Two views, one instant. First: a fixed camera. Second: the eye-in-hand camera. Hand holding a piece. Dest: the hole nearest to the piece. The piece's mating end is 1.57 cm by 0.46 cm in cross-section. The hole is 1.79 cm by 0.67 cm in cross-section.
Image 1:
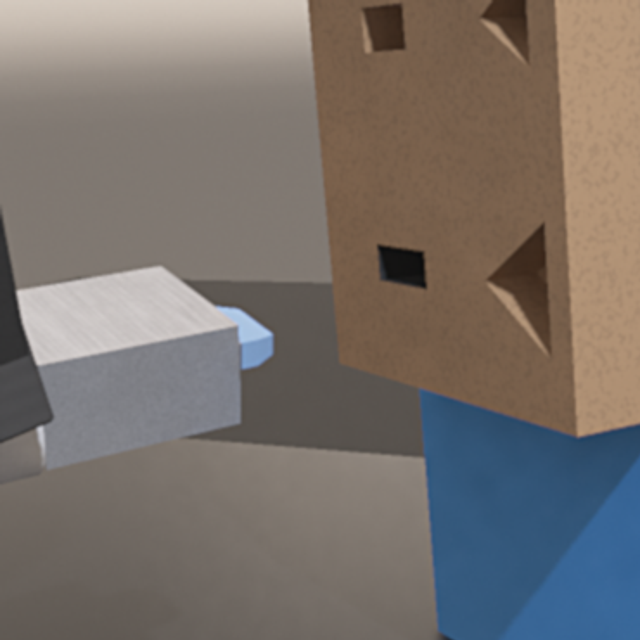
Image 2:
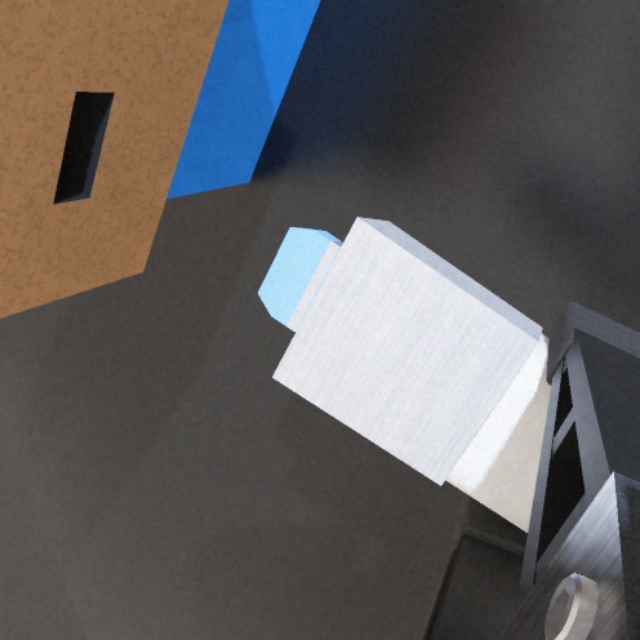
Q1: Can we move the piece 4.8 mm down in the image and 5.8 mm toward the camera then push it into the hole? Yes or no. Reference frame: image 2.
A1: No. Swing the piece's tail end 4° down in the image, pivoting on its tip. Twist it 15° counterclockwise, as seen from its tail end. Then make that move, and guide it straight in.
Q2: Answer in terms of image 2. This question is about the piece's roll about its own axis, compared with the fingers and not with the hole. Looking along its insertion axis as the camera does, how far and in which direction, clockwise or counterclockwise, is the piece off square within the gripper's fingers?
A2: It's 15° clockwise off square in the fingers.
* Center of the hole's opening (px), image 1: (401, 266)
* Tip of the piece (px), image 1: (255, 331)
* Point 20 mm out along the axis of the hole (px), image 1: (298, 280)
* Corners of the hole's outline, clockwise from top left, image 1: (376, 243), (424, 251), (427, 289), (379, 280)
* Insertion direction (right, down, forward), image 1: [0.83, -0.17, 0.54]
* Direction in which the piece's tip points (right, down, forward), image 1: [0.79, -0.22, 0.58]
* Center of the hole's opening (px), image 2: (83, 149)
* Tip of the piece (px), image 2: (278, 260)
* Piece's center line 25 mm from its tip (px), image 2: (409, 348)
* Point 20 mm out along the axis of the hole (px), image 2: (199, 237)
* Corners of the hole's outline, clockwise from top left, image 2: (75, 91), (114, 91), (89, 198), (53, 204)
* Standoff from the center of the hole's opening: 28.9 mm
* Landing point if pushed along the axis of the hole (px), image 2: (123, 140)
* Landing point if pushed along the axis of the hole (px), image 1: (407, 308)
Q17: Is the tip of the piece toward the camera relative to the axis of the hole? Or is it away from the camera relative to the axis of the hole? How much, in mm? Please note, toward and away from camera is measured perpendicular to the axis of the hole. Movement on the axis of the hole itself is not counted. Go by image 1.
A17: 0.3 mm away
